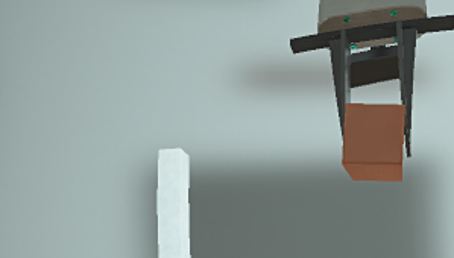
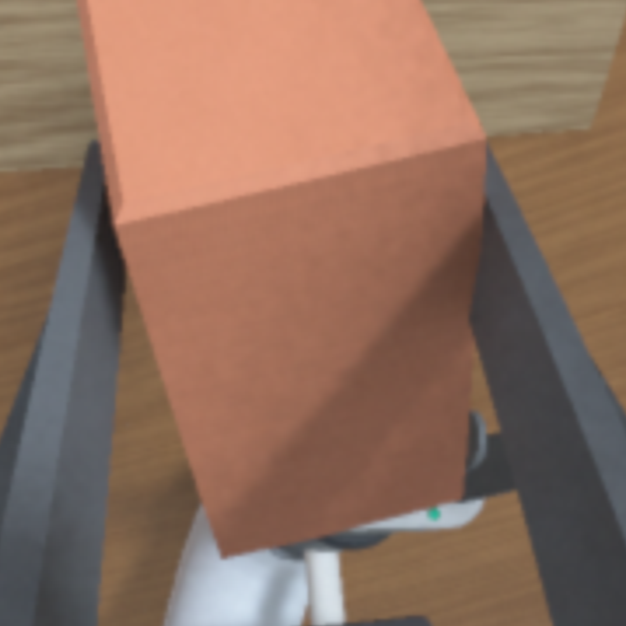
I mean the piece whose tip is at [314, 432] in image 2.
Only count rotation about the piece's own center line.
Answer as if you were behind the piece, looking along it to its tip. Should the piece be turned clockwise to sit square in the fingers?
Yes
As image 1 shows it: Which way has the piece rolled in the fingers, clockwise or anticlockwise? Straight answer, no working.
Clockwise
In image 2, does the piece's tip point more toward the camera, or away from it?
Away
